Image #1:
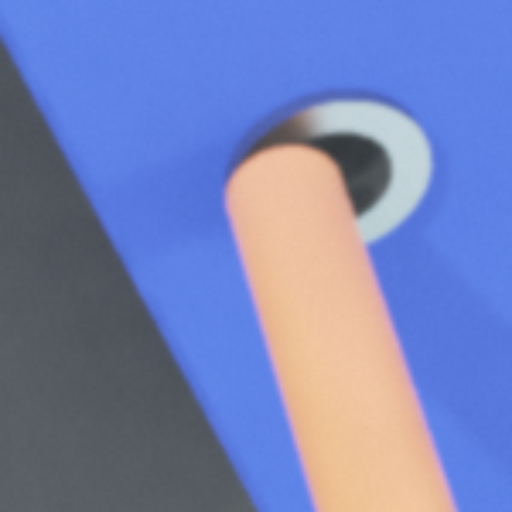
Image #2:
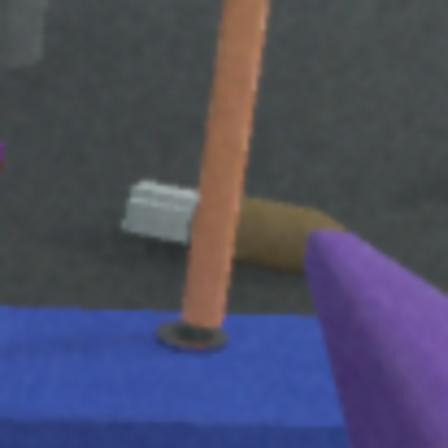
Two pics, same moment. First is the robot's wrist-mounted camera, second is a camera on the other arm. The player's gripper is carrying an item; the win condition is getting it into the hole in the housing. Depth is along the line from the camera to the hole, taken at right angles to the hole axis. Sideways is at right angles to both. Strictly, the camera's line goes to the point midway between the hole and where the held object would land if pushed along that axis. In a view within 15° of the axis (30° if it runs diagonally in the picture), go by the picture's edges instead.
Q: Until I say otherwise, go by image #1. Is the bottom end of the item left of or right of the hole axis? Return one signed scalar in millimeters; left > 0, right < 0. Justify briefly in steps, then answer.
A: Leading end at [283, 192], hole at [330, 180]
Gap along the axis ≈ 1.4 mm
Pushed straight in, it lands at [277, 176]
Its miss has a component of 47.6 px left
Scale that way ≈ 18.78 px/mm
Offset = 47.6 / 18.78 = 2.5 mm
=> +2.5

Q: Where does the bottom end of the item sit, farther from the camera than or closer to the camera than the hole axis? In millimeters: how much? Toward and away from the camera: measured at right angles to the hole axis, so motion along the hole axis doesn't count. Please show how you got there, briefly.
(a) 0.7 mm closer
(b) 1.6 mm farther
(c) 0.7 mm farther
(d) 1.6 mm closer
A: Image #1: leading end at [283, 192], hole at [330, 180]
Image #2: leading end at [201, 319], hole at [191, 333]
Let g be the gap along the axis, d the offset away from image #1's camera, and s the offset to the right in image #1
s ≈ -2.5 mm
In image #1 it looks -0.3 mm out along the axis: 0.66 g + 0.75 d + 0.01 s = -0.3
In image #2 it looks 2.3 mm out along the axis: 0.93 g - 0.05 d - 0.37 s = 2.3
Solving: g = 1.4 mm, d = -1.6 mm
=> d

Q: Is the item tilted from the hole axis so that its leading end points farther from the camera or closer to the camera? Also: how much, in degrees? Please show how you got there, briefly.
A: If it were straight, the item would be seen about 41° from end-on
It's seen about 39° from end-on
Its rear end leans 41 - 39 = 2° closer to the camera, so its leading end points farther from the camera
=> Farther, 2°

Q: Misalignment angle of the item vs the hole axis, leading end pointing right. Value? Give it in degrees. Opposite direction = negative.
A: +2
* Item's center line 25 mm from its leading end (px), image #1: [381, 497]
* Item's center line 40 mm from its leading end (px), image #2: [237, 60]
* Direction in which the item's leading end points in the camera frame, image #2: [-0.10, 0.95, 0.29]
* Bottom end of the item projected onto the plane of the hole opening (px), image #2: [200, 327]
